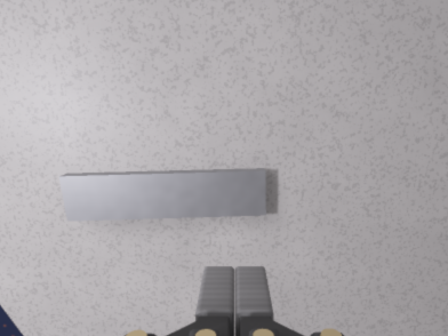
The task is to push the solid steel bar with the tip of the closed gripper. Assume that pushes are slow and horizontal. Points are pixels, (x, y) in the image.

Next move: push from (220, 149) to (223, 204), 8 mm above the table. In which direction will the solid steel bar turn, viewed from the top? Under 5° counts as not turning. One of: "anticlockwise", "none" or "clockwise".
clockwise
